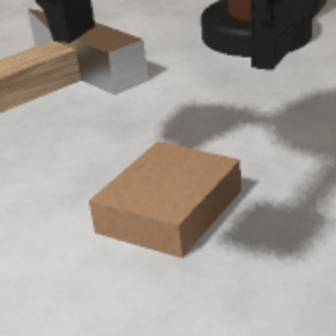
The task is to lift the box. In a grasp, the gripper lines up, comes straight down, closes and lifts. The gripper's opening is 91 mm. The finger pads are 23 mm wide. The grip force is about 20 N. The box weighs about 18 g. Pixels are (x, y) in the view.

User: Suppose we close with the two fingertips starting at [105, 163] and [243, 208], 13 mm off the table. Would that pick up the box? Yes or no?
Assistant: Yes
